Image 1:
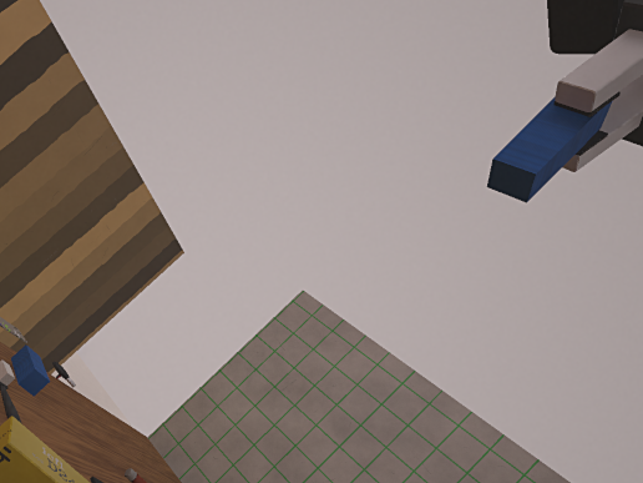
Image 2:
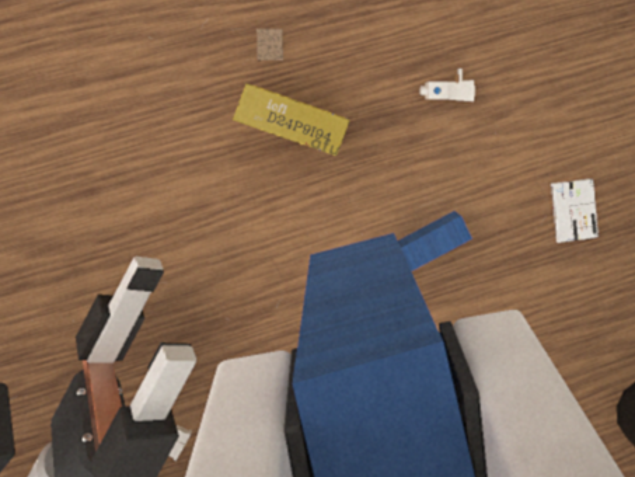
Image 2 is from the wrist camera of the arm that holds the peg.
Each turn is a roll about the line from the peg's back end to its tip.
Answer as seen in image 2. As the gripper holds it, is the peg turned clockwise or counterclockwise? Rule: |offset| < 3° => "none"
counterclockwise
